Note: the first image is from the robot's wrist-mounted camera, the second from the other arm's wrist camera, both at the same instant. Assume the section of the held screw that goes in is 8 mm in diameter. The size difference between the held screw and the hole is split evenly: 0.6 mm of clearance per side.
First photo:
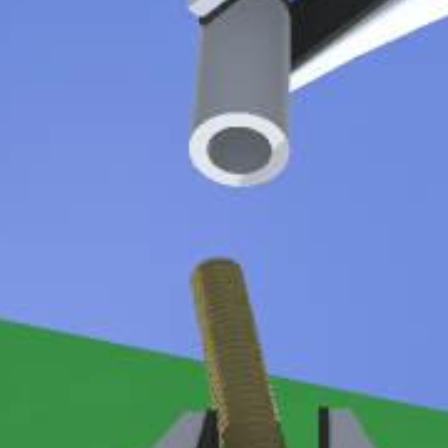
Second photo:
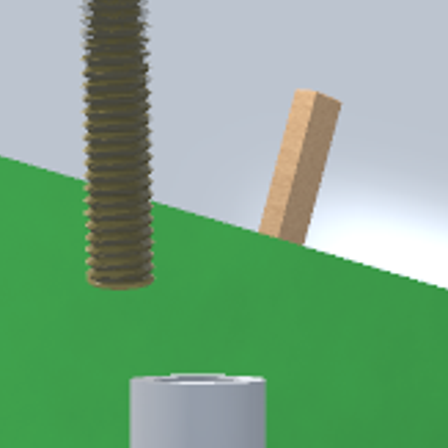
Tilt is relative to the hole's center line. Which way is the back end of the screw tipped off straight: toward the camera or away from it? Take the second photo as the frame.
The back end is tipped toward the camera.
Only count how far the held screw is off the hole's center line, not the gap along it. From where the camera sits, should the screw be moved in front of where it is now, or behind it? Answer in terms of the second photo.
in front
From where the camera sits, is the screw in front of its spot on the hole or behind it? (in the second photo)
behind
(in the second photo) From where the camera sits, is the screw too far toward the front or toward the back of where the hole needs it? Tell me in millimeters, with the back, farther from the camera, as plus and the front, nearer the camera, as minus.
+13.5 mm
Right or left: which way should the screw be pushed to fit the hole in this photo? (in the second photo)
It should be pushed to the right.
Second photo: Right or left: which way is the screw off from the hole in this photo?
It's off to the left.
